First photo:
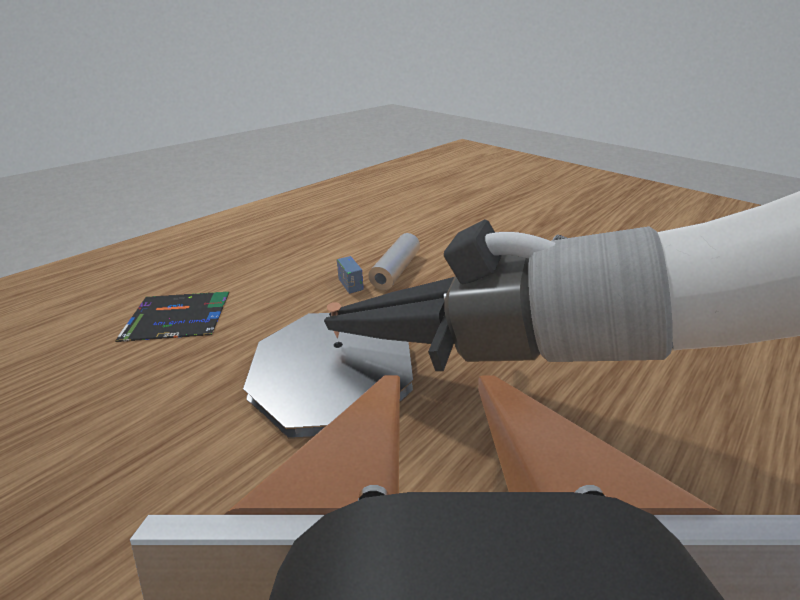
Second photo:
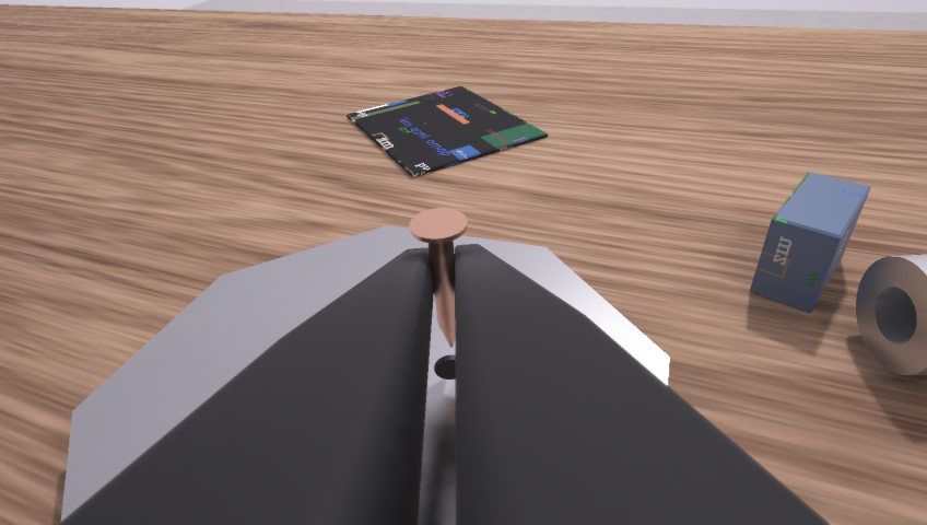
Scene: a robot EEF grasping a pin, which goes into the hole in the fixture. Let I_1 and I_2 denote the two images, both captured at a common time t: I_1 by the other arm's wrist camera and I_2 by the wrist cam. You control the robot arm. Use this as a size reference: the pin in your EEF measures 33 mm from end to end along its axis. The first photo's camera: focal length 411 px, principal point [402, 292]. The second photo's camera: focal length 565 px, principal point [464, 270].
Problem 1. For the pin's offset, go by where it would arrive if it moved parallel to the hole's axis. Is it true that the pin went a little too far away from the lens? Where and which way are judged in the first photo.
Yes
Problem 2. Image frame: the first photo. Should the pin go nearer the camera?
Yes
